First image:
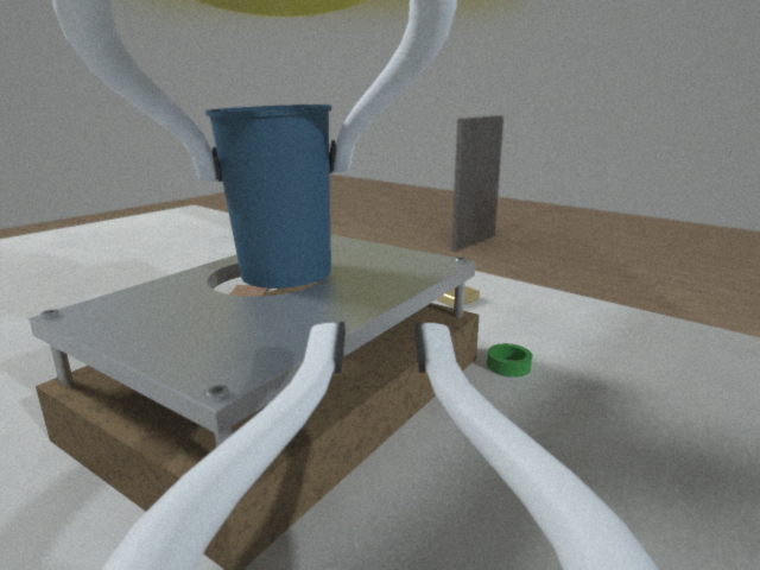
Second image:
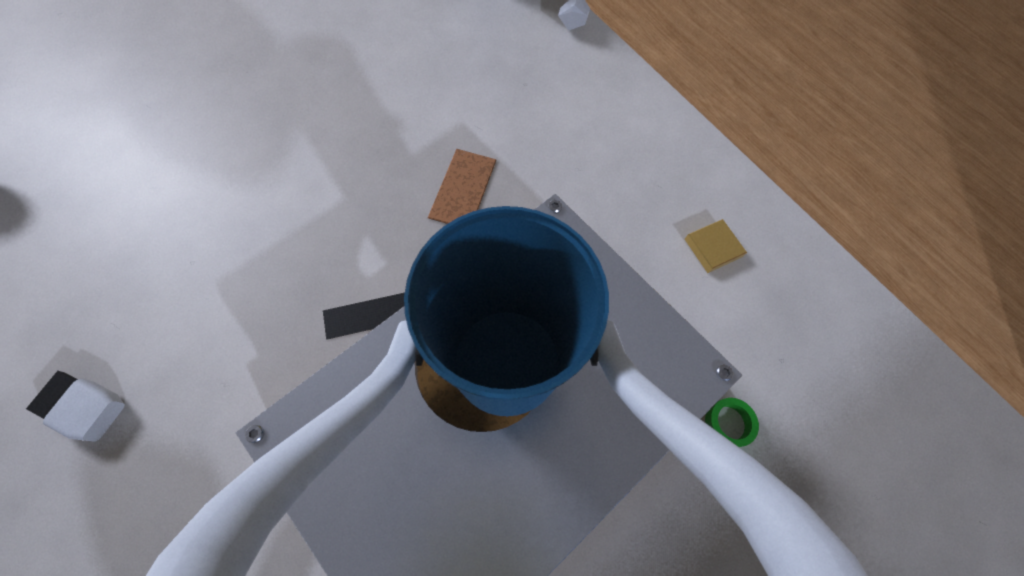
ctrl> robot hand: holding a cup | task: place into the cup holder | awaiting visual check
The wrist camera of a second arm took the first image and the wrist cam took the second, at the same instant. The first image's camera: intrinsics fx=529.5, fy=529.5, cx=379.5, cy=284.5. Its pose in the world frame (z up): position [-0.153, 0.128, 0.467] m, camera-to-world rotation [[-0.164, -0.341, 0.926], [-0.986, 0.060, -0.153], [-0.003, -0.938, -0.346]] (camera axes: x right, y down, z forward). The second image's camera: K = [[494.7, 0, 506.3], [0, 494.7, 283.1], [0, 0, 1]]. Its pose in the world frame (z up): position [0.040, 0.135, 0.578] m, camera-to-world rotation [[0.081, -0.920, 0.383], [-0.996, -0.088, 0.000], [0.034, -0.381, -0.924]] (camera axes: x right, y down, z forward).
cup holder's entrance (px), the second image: [482, 362]
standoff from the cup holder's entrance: 0.9 mm
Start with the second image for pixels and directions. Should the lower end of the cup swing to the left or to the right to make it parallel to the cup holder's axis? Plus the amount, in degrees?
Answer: left, 2°
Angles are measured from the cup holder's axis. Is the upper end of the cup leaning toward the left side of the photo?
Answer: Yes
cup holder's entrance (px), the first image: [266, 275]
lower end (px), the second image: [506, 361]
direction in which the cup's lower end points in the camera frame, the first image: [0.04, 0.93, 0.36]
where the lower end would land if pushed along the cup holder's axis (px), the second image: [506, 362]
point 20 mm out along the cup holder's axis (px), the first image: [262, 233]
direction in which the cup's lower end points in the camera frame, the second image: [0.00, 0.38, 0.93]
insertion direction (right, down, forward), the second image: [-0.03, 0.38, 0.92]
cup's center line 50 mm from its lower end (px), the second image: [506, 322]
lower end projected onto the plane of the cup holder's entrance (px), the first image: [286, 274]
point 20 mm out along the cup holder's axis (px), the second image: [481, 348]
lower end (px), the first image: [286, 272]
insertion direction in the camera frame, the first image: [0.00, 0.94, 0.35]
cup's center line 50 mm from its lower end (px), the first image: [275, 164]
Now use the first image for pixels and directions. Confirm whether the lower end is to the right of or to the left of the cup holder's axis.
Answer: right
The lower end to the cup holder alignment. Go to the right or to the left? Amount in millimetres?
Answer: left, 9.5 mm
